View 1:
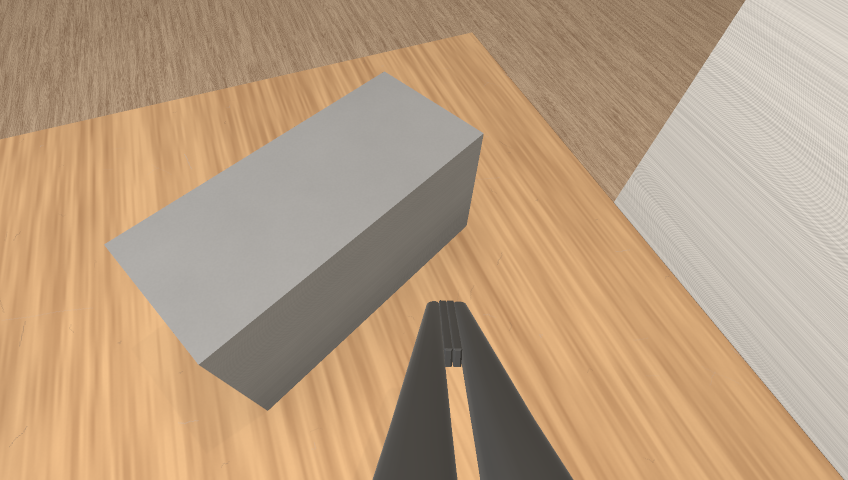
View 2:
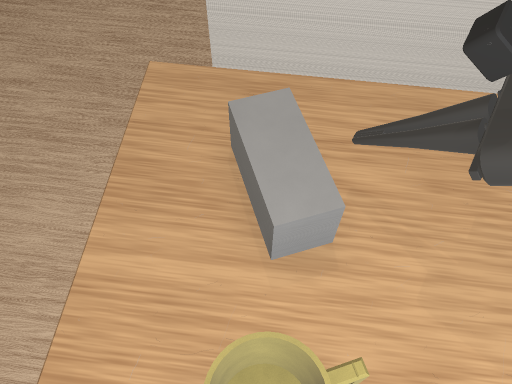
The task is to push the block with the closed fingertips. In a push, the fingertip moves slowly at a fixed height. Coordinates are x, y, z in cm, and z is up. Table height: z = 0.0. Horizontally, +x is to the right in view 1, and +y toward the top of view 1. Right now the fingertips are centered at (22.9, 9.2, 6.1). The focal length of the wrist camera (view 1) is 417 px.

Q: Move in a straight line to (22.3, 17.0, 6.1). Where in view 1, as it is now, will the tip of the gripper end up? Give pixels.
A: (427, 143)

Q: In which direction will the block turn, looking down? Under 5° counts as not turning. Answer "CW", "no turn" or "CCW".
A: CCW

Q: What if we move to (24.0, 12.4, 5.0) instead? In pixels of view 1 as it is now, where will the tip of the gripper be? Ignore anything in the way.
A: (470, 247)

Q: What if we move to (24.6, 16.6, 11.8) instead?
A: (505, 23)

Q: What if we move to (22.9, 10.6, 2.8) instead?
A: (440, 309)

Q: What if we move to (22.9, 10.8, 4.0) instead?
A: (441, 292)

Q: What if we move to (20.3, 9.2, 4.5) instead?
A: (374, 324)

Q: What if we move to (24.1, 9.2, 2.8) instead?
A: (471, 340)

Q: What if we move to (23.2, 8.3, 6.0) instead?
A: (457, 336)
